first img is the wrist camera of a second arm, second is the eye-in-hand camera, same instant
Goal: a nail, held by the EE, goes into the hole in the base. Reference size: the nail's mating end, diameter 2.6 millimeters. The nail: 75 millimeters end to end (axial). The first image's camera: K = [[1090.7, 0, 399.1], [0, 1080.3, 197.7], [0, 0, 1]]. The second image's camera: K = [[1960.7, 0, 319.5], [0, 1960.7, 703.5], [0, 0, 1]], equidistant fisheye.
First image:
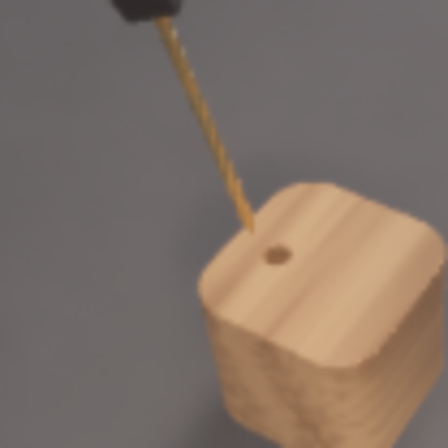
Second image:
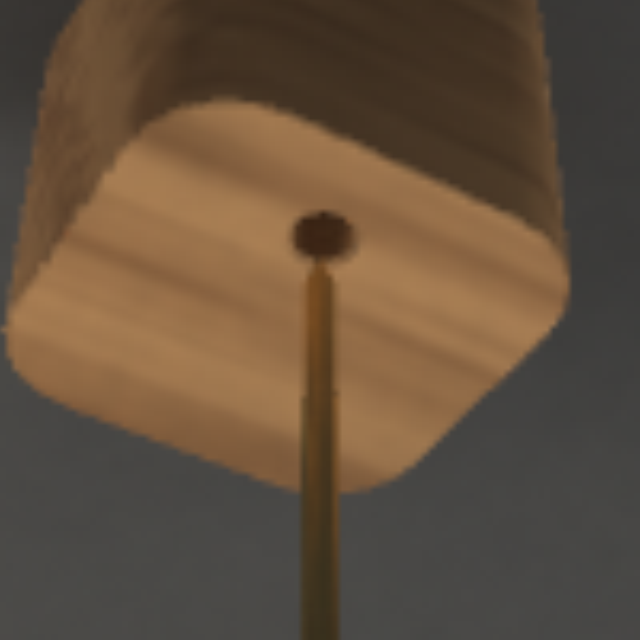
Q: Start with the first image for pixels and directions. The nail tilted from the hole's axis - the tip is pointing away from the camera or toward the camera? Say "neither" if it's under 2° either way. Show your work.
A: If it were straight, the nail would be seen about 44° from end-on
It's seen about 47° from end-on
Its rear end leans 47 - 44 = 3° away from the camera, so its tip points toward the camera
Answer: Toward

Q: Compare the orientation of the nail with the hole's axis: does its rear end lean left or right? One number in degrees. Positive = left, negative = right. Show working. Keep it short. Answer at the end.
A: Tip at (253, 233)
50 mm back along its center line: (168, 34)
If it were straight, that would be at (220, 31)
The difference has a component of 53.1 px left
At about 6.04 px/mm, that's 53.1 / 6.04 = 8.8 mm
Its rear end leans asin(8.8 / 50) = 10° that way, so its tip points right
Answer: +10
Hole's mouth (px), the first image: (277, 254)
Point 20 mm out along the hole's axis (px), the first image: (267, 185)
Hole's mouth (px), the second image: (322, 240)
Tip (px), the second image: (320, 260)
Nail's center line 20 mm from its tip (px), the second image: (320, 415)
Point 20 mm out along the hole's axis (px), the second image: (320, 419)
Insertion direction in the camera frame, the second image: [0.01, -0.84, 0.54]
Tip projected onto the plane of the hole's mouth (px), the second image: (320, 204)
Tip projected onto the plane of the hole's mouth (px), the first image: (257, 255)

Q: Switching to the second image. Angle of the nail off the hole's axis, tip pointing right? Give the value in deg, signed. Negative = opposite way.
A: 0
